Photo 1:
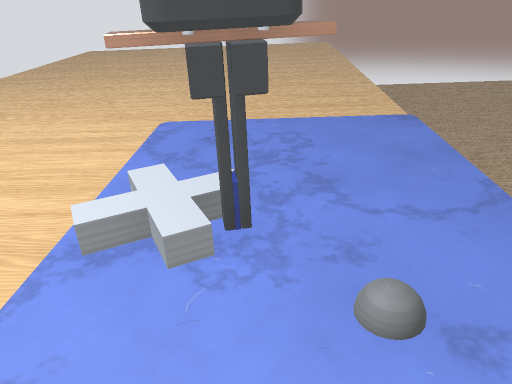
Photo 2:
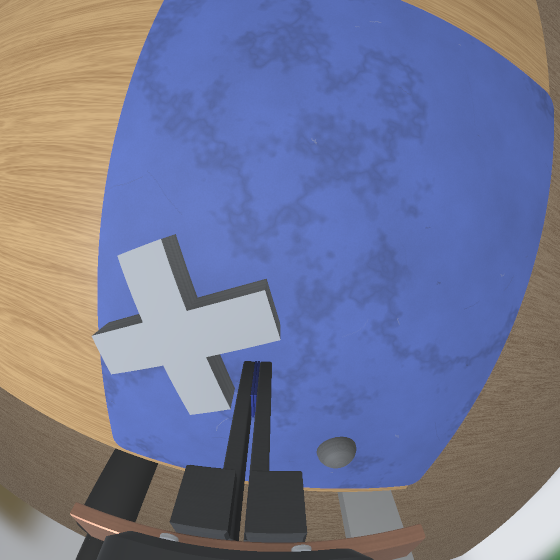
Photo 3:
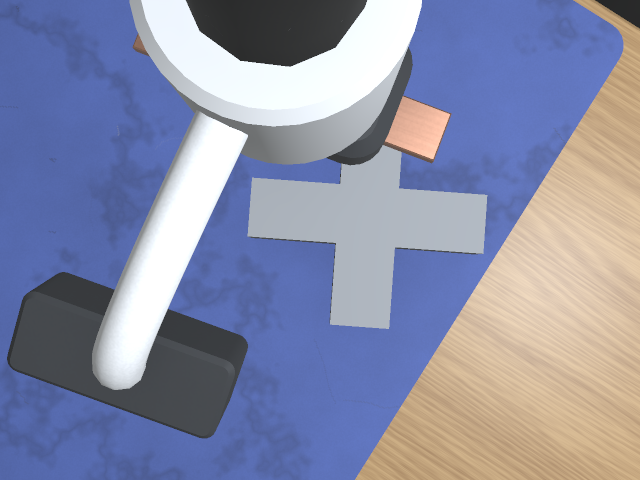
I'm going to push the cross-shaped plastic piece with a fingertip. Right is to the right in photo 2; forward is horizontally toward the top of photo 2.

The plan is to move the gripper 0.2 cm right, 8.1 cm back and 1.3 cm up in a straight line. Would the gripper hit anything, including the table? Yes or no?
No
